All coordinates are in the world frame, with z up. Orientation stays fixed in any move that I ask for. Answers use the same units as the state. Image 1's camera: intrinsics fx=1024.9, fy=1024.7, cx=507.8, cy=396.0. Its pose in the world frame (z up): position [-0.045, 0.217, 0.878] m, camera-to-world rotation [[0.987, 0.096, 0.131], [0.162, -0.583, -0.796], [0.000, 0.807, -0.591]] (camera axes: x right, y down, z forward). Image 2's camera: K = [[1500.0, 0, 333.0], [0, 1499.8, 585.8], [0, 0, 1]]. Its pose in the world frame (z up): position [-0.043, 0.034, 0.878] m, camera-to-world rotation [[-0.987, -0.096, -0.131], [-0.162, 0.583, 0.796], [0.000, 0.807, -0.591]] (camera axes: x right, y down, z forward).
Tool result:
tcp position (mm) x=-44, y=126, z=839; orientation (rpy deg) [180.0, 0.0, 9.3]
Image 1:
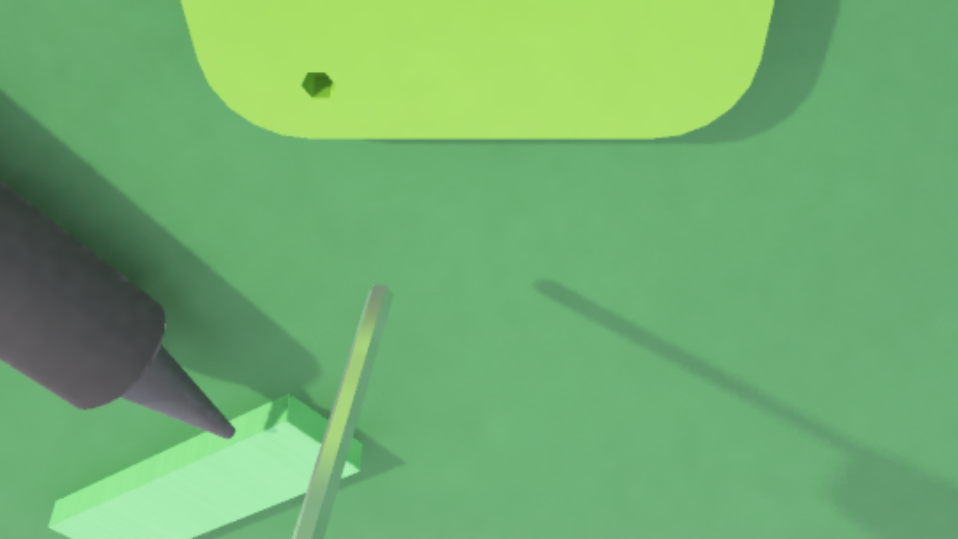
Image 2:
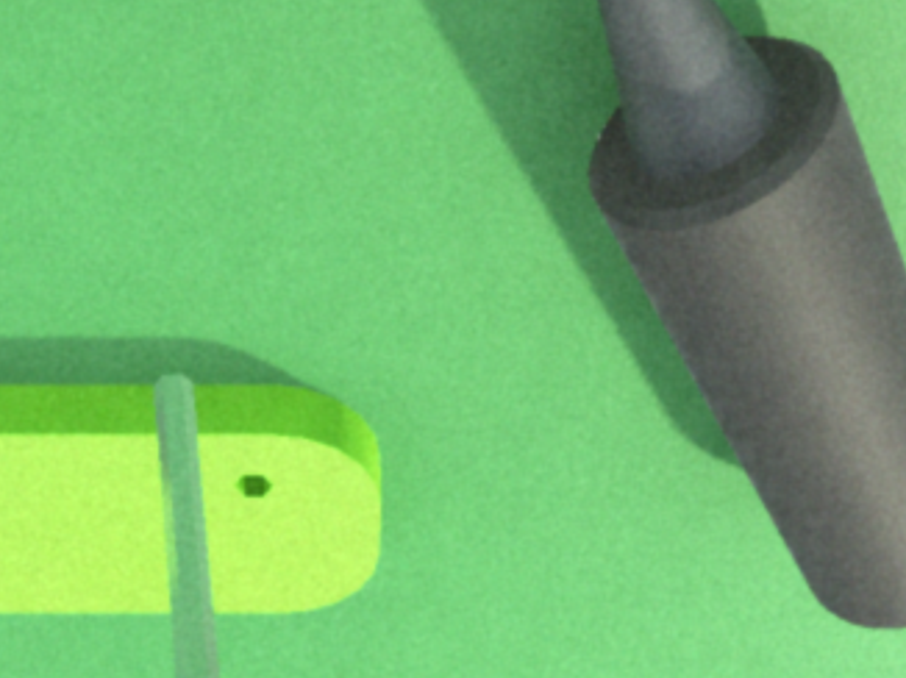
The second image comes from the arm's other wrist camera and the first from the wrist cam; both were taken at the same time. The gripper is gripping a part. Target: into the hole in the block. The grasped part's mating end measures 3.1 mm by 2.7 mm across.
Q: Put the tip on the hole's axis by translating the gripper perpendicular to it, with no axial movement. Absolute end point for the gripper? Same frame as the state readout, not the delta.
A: x=-53, y=148, z=839
